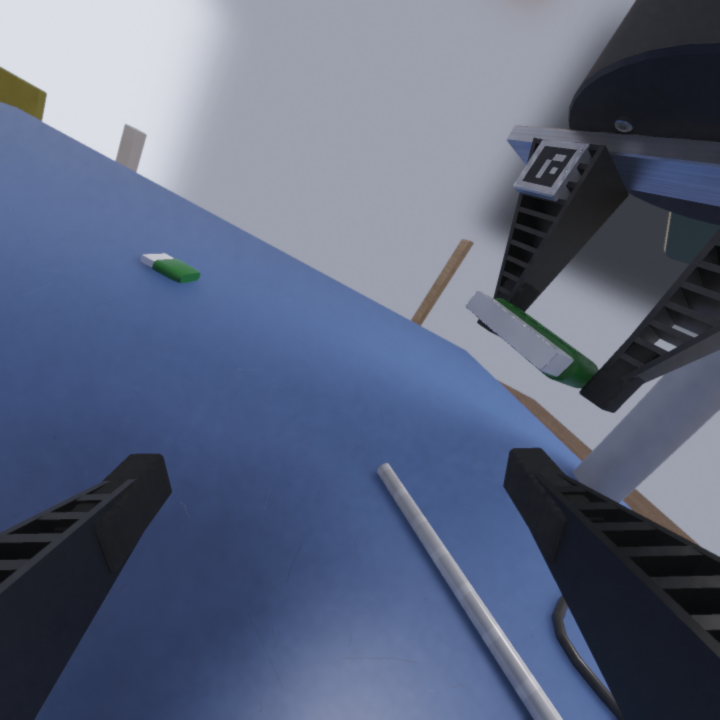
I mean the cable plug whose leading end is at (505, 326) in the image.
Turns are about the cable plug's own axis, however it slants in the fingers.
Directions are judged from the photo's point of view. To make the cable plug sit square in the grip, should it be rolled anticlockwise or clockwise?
anticlockwise

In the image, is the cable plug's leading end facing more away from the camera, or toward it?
toward
